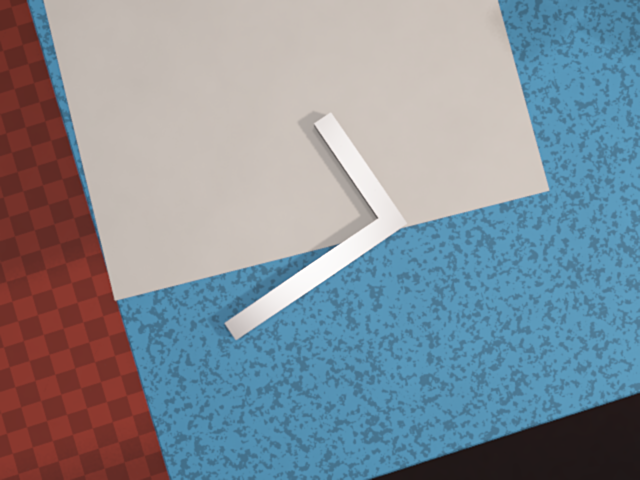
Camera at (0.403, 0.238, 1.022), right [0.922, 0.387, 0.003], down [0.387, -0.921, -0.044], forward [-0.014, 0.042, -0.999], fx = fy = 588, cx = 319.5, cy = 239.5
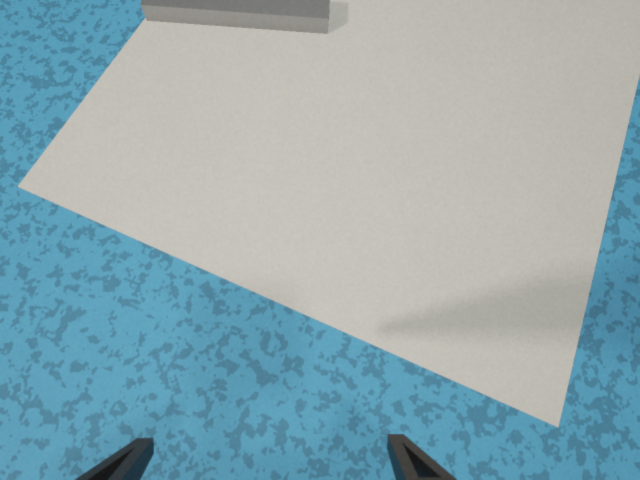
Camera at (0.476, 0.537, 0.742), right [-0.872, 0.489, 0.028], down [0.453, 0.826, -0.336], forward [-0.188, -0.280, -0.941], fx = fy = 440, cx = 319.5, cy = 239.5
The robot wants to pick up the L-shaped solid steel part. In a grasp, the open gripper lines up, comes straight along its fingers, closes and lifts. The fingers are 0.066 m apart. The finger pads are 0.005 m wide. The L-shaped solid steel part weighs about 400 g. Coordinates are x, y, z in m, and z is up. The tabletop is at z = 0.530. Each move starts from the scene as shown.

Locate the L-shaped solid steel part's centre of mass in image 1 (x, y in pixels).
(330, 234)

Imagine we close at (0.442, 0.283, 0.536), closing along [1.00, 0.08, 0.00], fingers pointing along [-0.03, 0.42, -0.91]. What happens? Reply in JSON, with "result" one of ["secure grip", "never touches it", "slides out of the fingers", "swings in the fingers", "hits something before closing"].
{"result": "swings in the fingers"}

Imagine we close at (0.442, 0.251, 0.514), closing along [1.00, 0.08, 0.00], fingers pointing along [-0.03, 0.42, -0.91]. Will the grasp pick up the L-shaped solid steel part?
No

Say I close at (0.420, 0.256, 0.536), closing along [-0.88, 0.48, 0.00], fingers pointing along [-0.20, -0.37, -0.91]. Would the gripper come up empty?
No

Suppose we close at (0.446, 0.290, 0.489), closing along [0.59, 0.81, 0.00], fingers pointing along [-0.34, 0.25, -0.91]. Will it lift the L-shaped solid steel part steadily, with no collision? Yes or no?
No

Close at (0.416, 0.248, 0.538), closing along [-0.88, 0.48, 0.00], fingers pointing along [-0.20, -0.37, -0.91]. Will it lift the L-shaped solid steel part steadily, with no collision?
Yes.

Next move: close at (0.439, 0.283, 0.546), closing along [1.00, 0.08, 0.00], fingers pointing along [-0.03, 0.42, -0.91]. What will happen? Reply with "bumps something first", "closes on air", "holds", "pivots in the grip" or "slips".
closes on air

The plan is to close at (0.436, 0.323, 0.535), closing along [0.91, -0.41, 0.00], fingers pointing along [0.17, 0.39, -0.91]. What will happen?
A finger hits the L-shaped solid steel part on the way in.
